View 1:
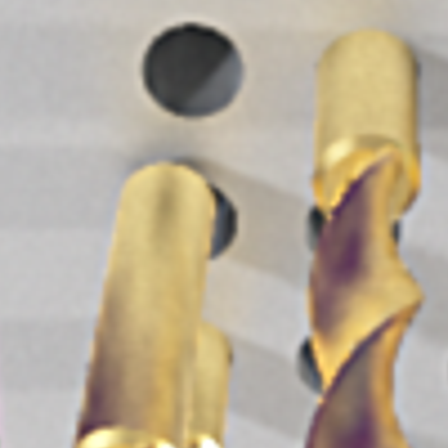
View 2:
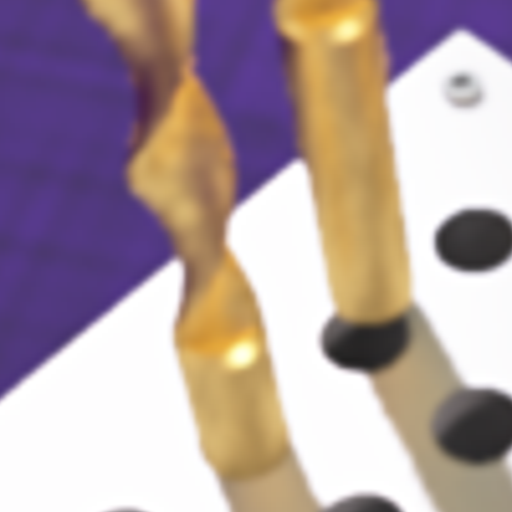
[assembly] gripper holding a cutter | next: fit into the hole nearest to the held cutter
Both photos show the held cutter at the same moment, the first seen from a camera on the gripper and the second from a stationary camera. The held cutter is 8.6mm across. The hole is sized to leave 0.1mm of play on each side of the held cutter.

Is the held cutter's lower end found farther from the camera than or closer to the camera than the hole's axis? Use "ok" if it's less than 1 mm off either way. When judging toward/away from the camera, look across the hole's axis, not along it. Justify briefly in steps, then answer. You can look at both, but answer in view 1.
View 1: leading end at (167, 201), hole at (190, 222)
View 2: leading end at (372, 291), hole at (363, 337)
Let g be the gap along the axis, d the offset away from view 1's camera, and s the offset to the right in view 1
s ≈ -2.2 mm
In view 1 it looks -1.6 mm out along the axis: 0.54 g + 0.84 d + 0.01 s = -1.6
In view 2 it looks 4.0 mm out along the axis: 0.6 g - 0.41 d - 0.69 s = 4.0
Solving: g = 2.0 mm, d = -3.2 mm
Final answer: Closer
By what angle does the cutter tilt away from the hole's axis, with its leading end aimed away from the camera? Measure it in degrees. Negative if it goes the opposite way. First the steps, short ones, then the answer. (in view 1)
If it were straight, the cutter would be seen about 32° from end-on
It's seen about 31° from end-on
Its back end leans 32 - 31 = 1° closer to the camera, so its leading end points farther from the camera
Final answer: 1
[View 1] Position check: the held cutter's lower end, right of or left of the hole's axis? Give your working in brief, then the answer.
Leading end at (167, 201), hole at (190, 222)
Gap along the axis ≈ 2.0 mm
Pushed straight in, it lands at (169, 189)
Its miss has a component of 24.6 px left
Scale that way ≈ 10.97 px/mm
Offset = 24.6 / 10.97 = 2.2 mm
Final answer: Left
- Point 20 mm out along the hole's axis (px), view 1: (173, 353)
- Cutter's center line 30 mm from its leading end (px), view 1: (136, 405)
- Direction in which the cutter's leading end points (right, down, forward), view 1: [0.10, -0.71, 0.70]
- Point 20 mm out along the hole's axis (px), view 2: (339, 201)
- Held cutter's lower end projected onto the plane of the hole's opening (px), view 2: (374, 304)
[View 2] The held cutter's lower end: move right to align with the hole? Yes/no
No
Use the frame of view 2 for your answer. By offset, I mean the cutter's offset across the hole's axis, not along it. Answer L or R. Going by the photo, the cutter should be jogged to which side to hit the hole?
L
